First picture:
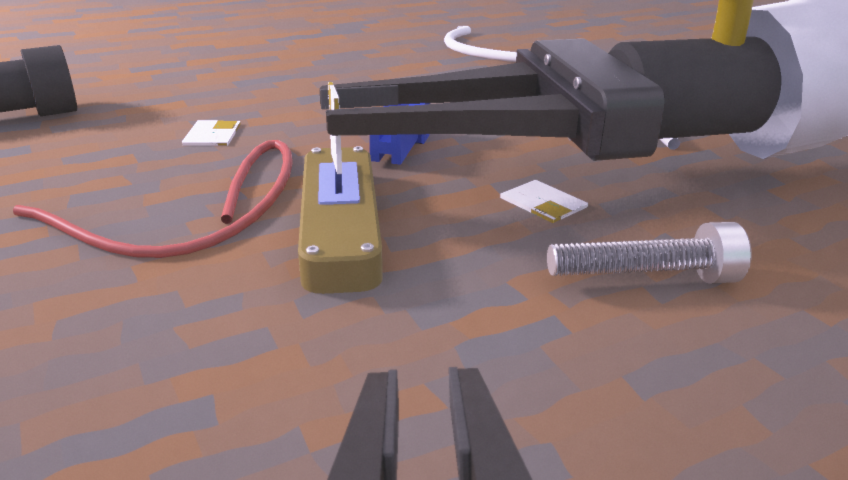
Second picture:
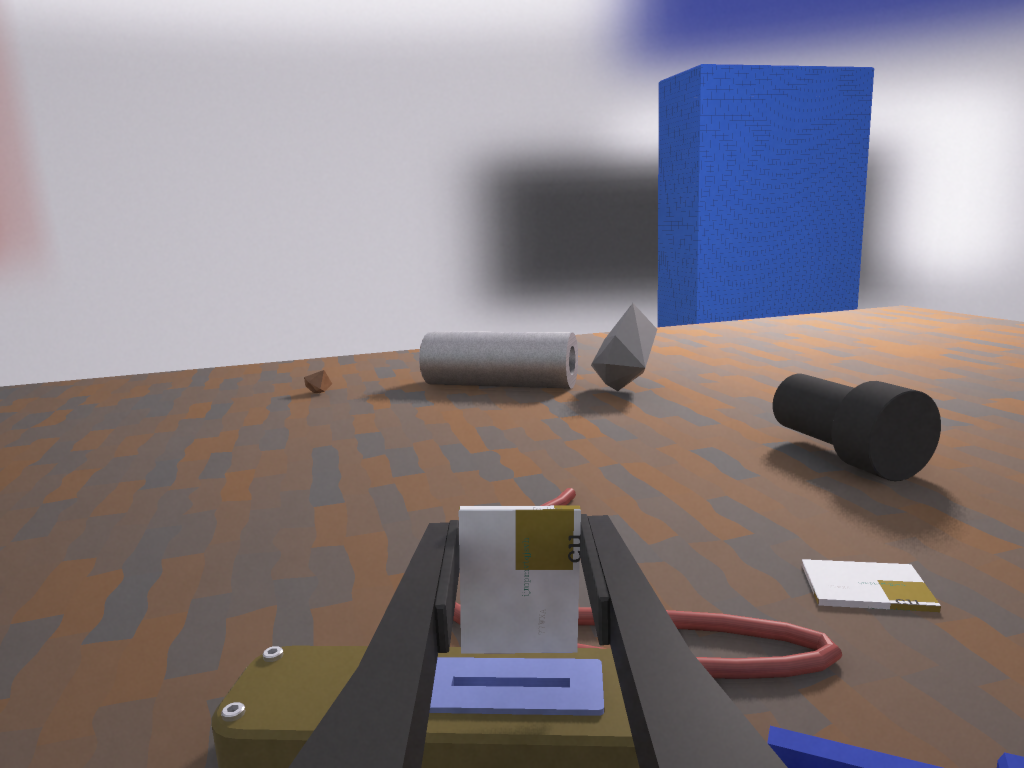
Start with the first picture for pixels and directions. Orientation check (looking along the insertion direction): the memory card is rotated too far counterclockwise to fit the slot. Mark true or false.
True
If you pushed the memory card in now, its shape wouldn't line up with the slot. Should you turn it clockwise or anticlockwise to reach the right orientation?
Turn it clockwise.
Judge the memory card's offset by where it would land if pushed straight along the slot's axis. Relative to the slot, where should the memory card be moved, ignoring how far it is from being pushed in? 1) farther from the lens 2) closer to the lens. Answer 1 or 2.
2
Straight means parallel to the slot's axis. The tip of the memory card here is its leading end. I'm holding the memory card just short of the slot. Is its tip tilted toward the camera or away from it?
Toward the camera.
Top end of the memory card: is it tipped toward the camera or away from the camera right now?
away
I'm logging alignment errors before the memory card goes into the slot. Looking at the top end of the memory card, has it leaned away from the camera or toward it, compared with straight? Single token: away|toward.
away
